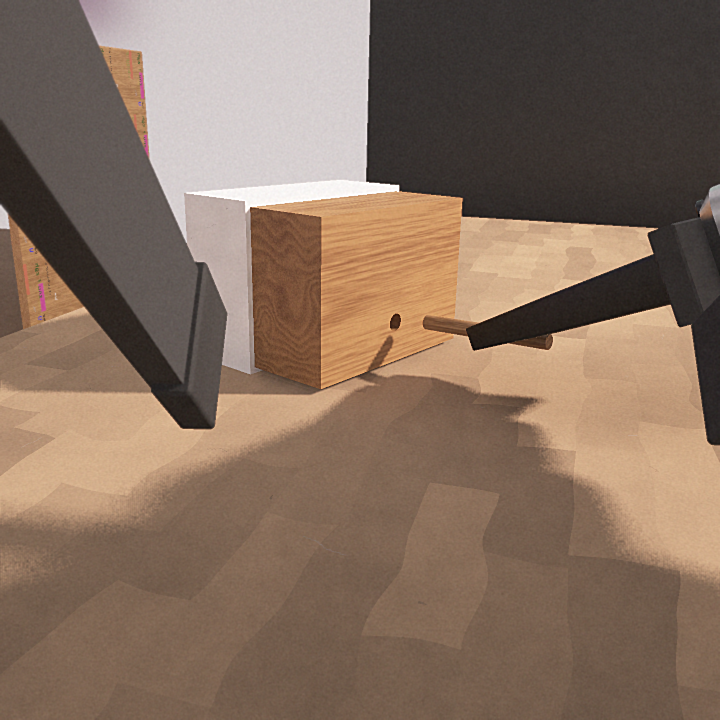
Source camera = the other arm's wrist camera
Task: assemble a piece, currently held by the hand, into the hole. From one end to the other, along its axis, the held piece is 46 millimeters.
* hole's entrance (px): (395, 322)
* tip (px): (426, 322)
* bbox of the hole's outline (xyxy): [389, 313, 400, 331]
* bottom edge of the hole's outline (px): (393, 331)
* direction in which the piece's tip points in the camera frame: [-0.76, -0.17, 0.62]
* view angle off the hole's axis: 54.9°
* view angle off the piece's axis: 56.1°
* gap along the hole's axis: 9.6 mm
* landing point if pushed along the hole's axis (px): (404, 316)
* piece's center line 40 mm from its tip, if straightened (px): (531, 346)
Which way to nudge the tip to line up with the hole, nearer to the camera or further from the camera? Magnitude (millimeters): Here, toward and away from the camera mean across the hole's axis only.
nearer, 4.5 mm
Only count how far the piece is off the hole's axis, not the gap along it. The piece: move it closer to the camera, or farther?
Closer
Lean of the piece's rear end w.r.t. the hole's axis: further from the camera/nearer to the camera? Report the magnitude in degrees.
nearer, 1.2°
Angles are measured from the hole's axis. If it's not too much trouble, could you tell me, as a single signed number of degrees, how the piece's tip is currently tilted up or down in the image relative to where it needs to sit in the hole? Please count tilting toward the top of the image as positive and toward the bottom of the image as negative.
-3.0°
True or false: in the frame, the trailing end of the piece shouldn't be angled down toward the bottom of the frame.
False
